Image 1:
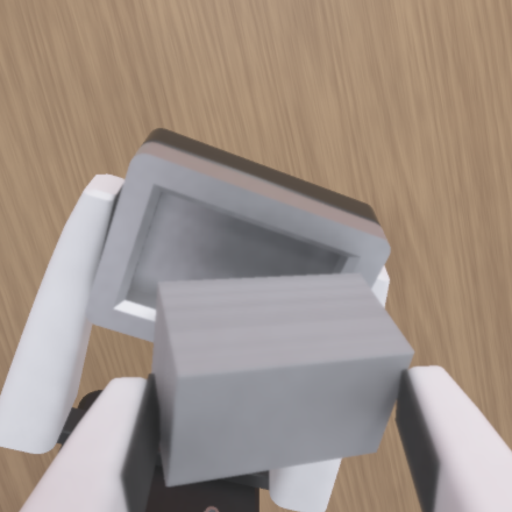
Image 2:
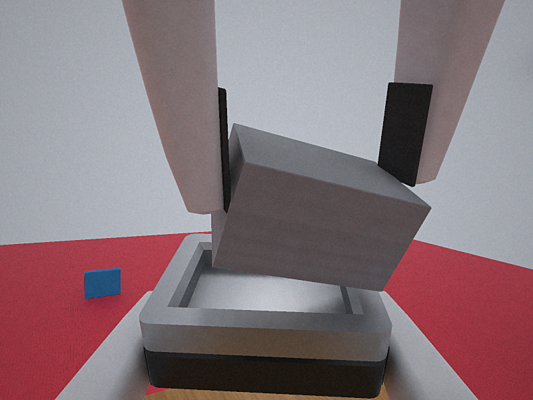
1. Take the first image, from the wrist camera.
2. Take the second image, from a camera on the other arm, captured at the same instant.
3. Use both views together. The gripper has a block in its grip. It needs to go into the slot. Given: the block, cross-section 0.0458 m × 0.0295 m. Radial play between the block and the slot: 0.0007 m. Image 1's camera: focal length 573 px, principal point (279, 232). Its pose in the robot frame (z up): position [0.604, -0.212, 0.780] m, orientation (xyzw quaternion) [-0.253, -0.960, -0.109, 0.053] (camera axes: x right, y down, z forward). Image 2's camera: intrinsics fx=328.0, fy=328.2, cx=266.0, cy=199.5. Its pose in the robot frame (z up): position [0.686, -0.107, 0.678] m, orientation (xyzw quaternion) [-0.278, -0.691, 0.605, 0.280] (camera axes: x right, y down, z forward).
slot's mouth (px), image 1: (235, 283)
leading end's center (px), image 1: (255, 328)
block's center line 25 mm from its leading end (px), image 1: (288, 413)
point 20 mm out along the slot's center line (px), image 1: (230, 330)
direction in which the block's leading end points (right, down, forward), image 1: [-0.29, -0.53, 0.80]
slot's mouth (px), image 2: (267, 271)
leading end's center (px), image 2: (290, 246)
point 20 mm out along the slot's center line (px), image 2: (267, 212)
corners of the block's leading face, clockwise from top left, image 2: (210, 205), (341, 231), (381, 292), (212, 268)
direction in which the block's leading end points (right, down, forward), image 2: [-0.30, 0.86, 0.40]
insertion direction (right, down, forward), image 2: [0.00, 0.93, 0.37]
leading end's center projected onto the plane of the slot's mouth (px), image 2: (289, 279)
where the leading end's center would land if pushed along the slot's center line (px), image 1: (255, 302)
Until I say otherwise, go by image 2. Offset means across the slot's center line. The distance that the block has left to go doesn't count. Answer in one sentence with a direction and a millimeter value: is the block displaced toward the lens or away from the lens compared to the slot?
It is displaced 3.5 mm toward the lens.
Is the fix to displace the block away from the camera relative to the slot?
Yes
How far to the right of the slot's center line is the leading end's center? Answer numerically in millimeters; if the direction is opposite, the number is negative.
+6.6
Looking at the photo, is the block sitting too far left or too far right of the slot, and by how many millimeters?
Too far right, 6.6 mm
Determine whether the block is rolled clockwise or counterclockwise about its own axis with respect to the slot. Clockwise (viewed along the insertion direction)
counterclockwise
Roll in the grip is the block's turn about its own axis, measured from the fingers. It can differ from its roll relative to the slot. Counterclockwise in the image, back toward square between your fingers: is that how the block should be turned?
Yes
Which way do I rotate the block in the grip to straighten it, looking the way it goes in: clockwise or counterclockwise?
counterclockwise
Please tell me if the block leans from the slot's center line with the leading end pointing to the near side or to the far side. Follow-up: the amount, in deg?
far side, 2°
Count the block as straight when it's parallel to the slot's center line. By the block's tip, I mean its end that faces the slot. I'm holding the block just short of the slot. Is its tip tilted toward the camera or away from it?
Away from the camera.
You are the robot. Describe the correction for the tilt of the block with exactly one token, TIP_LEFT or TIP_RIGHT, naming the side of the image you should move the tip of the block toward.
TIP_RIGHT
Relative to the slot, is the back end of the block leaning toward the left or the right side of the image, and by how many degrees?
Toward the right side, 18 degrees
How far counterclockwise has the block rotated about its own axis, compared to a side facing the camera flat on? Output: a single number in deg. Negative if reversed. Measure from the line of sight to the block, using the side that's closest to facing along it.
+25
